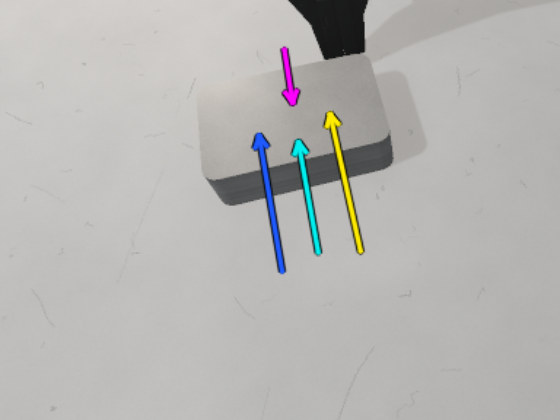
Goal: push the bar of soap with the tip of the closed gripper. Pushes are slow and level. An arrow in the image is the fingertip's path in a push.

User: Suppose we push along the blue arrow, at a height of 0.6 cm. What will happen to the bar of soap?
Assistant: It slides, and turns clockwise by about 25° (seen from above).

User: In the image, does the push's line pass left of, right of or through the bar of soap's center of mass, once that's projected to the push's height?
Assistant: Left of it

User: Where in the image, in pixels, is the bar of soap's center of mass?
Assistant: (296, 127)

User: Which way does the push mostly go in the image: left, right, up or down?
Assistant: up

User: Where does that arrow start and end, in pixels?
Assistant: From (282, 271) to (259, 135)
